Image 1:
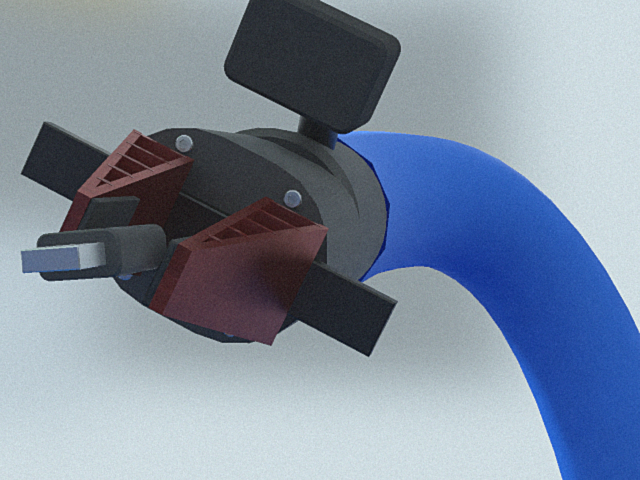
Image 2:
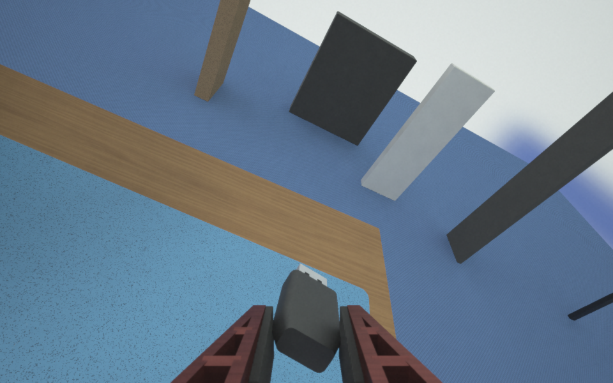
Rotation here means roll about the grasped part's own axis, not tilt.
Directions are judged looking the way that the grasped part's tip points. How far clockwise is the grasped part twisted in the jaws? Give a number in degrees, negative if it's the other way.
31.0
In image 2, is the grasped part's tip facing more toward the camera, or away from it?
away
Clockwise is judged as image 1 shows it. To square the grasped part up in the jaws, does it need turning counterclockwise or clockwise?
clockwise
